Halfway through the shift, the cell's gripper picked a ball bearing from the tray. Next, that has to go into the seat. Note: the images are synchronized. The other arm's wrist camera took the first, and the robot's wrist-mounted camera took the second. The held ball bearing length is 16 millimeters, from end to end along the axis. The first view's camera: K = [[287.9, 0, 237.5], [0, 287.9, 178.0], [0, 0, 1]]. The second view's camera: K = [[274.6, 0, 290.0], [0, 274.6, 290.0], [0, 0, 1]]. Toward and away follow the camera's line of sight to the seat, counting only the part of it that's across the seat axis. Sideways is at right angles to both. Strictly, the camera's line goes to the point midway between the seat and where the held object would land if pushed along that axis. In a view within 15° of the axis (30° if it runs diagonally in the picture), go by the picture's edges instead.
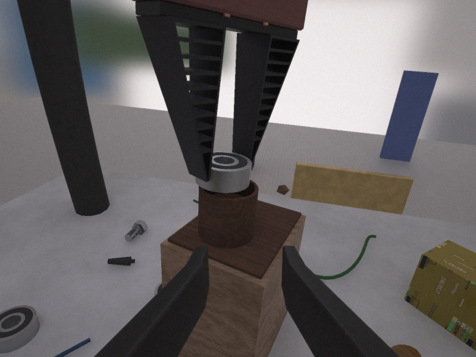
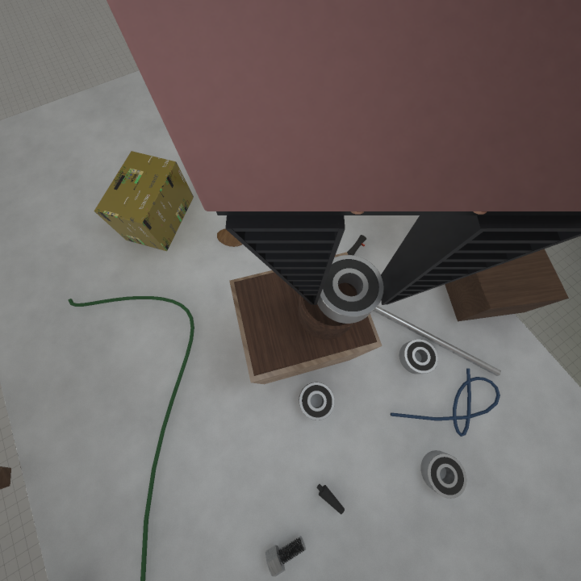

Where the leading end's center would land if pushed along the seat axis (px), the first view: [222, 187]
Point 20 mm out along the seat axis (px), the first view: [230, 160]
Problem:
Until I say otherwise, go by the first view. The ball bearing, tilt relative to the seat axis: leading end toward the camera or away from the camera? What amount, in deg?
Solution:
1 degree away
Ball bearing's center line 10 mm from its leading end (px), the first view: [223, 167]
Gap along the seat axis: 5.9 mm
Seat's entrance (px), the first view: [228, 185]
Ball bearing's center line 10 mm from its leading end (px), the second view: [348, 288]
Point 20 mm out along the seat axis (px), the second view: [338, 285]
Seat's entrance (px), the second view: [333, 295]
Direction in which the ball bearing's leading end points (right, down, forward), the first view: [-0.09, 0.91, 0.40]
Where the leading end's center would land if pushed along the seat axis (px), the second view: [343, 296]
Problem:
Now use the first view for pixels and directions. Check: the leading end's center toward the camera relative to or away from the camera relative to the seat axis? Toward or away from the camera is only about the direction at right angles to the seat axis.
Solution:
Toward
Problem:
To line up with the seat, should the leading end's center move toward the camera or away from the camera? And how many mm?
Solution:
4.6 mm away
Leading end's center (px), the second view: [345, 293]
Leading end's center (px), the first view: [222, 180]
